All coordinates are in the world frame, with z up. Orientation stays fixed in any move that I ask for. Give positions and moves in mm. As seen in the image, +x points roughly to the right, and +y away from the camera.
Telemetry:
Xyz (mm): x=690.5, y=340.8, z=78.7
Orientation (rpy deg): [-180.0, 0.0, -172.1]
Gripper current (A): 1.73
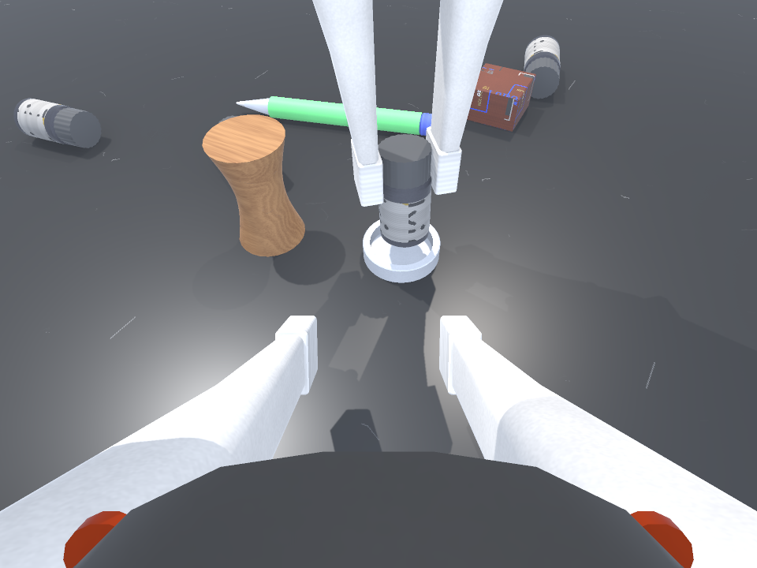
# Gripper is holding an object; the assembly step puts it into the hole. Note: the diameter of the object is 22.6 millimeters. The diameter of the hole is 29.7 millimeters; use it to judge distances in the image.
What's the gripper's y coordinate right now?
340.8 mm
